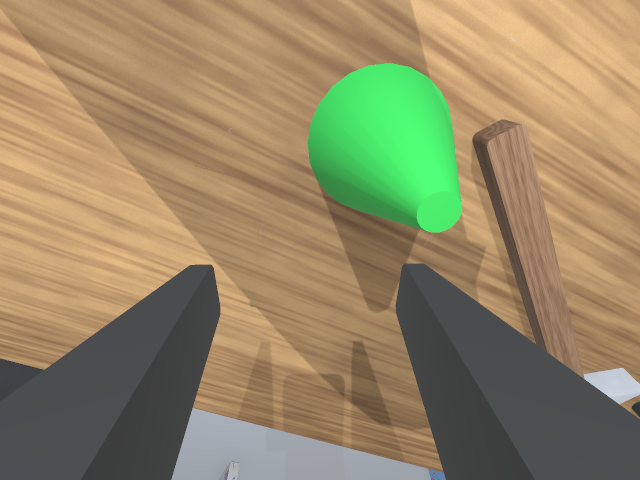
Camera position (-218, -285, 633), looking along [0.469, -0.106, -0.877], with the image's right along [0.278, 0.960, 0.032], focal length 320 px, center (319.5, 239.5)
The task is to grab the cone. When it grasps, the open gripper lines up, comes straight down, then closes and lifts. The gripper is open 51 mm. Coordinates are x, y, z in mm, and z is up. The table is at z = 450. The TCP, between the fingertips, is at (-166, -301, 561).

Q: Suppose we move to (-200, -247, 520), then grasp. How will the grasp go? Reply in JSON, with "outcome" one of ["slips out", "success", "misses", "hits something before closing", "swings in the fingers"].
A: {"outcome": "misses"}

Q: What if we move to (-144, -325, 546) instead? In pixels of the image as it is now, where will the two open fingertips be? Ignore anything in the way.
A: (190, 324) and (332, 322)

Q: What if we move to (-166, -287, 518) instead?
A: (277, 212) and (407, 212)
